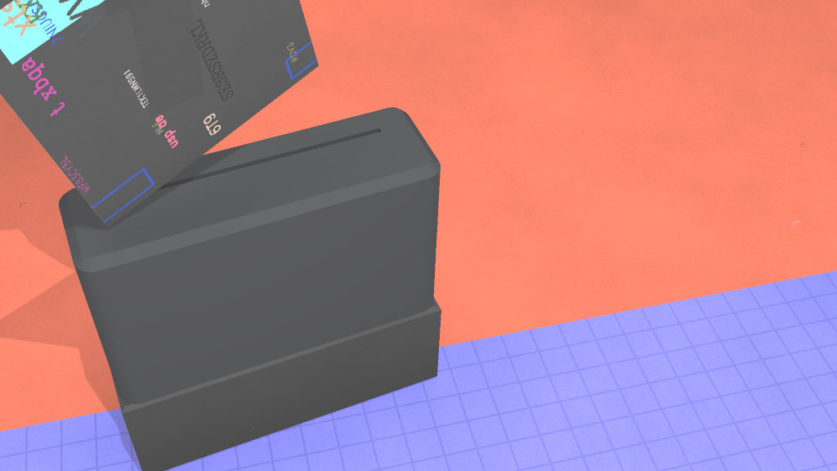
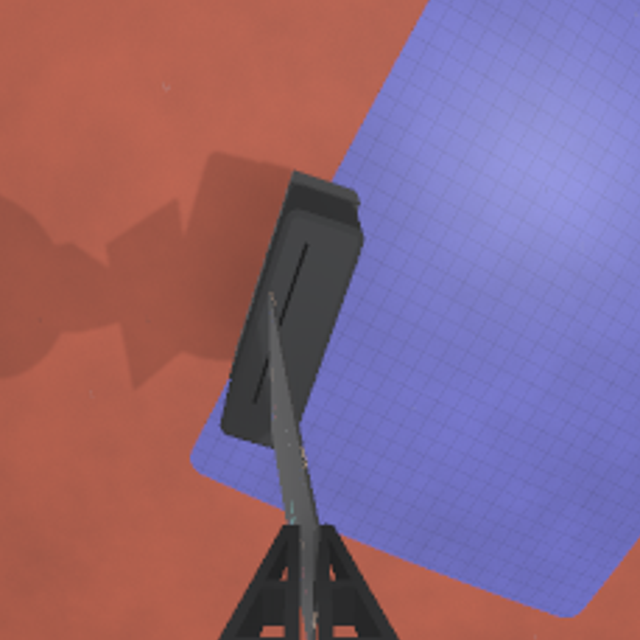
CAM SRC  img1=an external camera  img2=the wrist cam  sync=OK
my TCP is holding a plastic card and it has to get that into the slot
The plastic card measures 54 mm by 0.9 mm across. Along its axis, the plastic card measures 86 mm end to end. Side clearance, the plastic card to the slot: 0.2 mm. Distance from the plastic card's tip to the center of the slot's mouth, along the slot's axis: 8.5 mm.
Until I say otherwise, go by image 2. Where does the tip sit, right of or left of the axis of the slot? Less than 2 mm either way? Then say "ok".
ok
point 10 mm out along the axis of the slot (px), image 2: [277, 337]
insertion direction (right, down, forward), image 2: [-0.04, -0.30, 0.95]
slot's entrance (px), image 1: [261, 160]
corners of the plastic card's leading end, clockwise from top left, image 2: [269, 291], [272, 290], [274, 427], [271, 427]
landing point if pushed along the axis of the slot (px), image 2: [272, 353]
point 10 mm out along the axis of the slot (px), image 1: [256, 124]
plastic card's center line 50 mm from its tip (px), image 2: [293, 486]
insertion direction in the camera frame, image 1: [-0.02, 0.69, 0.73]
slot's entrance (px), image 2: [279, 326]

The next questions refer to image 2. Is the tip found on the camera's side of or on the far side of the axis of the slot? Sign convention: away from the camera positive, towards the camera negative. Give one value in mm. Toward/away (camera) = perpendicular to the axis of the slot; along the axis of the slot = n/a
9

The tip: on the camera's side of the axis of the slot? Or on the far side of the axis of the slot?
far side

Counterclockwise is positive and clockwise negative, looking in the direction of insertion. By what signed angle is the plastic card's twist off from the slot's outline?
+18°

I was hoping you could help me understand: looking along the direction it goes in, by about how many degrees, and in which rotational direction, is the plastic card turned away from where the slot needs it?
18° counterclockwise
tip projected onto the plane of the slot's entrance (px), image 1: [221, 174]
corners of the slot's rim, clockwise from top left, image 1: [137, 191], [374, 129], [376, 132], [139, 195]

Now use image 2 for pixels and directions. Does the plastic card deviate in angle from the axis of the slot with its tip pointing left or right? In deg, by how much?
left, 10°

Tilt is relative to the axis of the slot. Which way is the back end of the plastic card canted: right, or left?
It's canted right.

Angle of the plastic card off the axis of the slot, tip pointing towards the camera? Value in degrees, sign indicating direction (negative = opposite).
15

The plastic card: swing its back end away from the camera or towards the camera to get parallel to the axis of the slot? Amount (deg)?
towards, 15°
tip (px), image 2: [271, 364]
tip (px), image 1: [215, 143]
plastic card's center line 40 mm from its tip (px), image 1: [150, 15]

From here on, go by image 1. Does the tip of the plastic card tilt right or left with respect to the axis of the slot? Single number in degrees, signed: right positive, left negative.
10

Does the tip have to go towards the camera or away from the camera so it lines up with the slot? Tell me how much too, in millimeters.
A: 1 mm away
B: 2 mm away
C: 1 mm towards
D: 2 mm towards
B

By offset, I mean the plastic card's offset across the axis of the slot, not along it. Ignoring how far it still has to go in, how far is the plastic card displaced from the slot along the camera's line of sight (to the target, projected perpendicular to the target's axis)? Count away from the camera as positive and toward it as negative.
-2 mm
